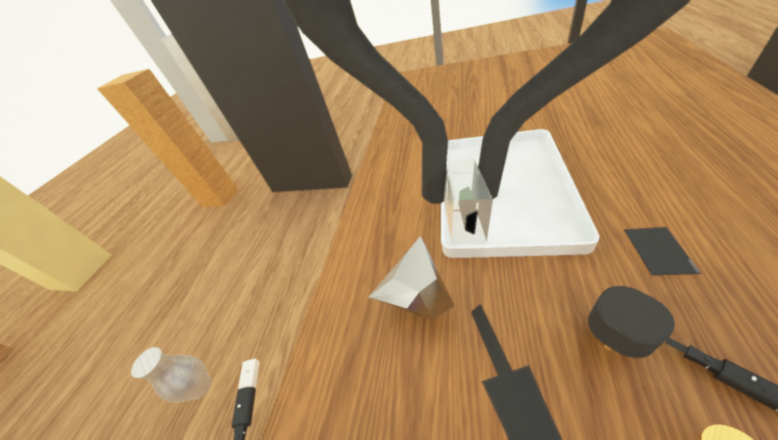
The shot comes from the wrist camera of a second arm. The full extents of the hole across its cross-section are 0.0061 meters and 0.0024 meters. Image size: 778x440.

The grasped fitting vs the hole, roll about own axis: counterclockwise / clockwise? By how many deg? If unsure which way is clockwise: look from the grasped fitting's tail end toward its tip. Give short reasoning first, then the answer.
Across its tip, its midline runs from (473, 318) to (485, 313)
Matched to the hole, that would run from (473, 316) to (485, 314)
So it's rolled about 22° counterclockwise
Final answer: counterclockwise, 22°
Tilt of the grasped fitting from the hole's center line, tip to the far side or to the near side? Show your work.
If it were straight, the grasped fitting would be seen about 52° from end-on
It's seen about 57° from end-on
Its tail end leans 57 - 52 = 5° to the far side, so its tip points to the near side
Final answer: near side
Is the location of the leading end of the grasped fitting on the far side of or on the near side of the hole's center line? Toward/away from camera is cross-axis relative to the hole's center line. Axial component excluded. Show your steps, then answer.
Tip at (479, 315), hole at (470, 223)
Gap along the axis ≈ 21.7 mm
Pushed straight in, it lands at (461, 234)
Its miss has a component of 9.4 px to the far side
Scale that way ≈ 3.72 px/mm
Offset = 9.4 / 3.72 = 2.5 mm
Final answer: far side
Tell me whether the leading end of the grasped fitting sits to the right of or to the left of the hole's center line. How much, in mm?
left, 2.6 mm
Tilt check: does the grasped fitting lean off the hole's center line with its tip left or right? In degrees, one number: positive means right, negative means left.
-10
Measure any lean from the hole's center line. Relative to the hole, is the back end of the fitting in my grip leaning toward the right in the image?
Yes
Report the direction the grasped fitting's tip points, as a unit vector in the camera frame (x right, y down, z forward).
[-0.11, -0.55, 0.83]
